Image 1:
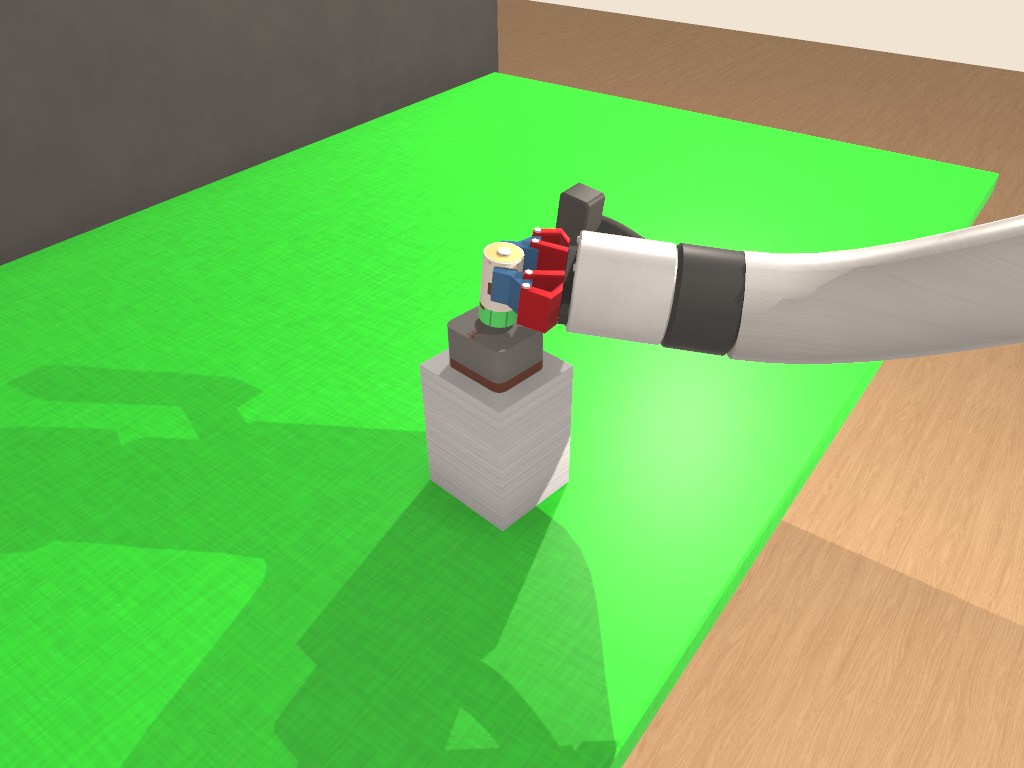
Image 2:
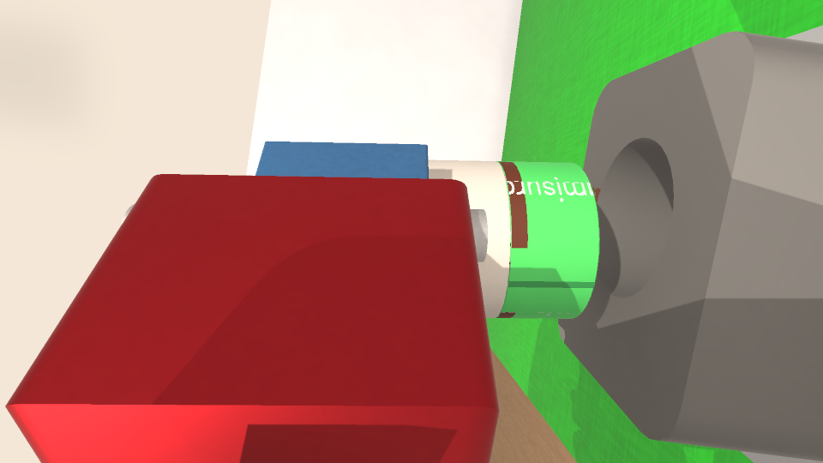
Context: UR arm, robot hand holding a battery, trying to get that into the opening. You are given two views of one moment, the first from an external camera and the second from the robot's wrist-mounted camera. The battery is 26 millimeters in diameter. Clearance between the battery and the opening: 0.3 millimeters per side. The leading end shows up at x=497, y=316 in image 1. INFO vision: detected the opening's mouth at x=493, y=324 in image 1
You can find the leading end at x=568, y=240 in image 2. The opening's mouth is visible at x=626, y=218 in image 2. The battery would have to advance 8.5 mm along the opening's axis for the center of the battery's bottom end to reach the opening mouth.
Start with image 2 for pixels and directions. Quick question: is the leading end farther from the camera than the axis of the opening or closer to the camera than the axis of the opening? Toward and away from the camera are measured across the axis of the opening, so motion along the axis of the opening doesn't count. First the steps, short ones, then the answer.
Image 2: leading end at x=568, y=240, opening at x=626, y=218
Image 1: leading end at x=497, y=316, opening at x=493, y=324
Let g be the gap along the axis, d the offset away from image 2's camera, and s the offset downward in image 2
s ≈ 5.0 mm
In image 2 it looks 8.2 mm out along the axis: 0.9 g + 0.43 d - 0.01 s = 8.2
In image 1 it looks 5.0 mm out along the axis: 0.85 g - 0.4 d - 0.35 s = 5.0
Solving: g = 8.5 mm, d = 1.3 mm
Answer: Farther

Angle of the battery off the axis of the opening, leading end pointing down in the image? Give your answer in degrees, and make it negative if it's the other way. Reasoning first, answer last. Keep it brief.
Leading end at x=568, y=240
10 mm back along its center line: x=510, y=239
If it were straight, that would be at x=510, y=232
The difference has a component of 7.1 px down in the image
At about 5.94 px/mm, that's 7.1 / 5.94 = 1.2 mm
Its rear end leans asin(1.2 / 10) = 7° that way, so its leading end points up in the image
Answer: -7

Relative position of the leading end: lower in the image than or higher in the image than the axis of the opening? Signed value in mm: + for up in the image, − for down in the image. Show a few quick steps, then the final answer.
Leading end at x=568, y=240, opening at x=626, y=218
Gap along the axis ≈ 8.5 mm
Pushed straight in, it lands at x=618, y=247
Its miss has a component of 29.9 px down in the image
Scale that way ≈ 5.97 px/mm
Offset = 29.9 / 5.97 = 5.0 mm
Answer: -5.0

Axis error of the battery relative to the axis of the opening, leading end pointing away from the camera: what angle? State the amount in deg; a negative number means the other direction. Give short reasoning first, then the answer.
If it were straight, the battery would be seen about 70° from end-on
It's seen about 70° from end-on
Its rear end leans 70 - 70 = 0°
Answer: 0
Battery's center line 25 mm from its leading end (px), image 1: x=500, y=285
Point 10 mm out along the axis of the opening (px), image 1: x=493, y=311
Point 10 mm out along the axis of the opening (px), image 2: x=567, y=209
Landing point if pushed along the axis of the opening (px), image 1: x=498, y=327
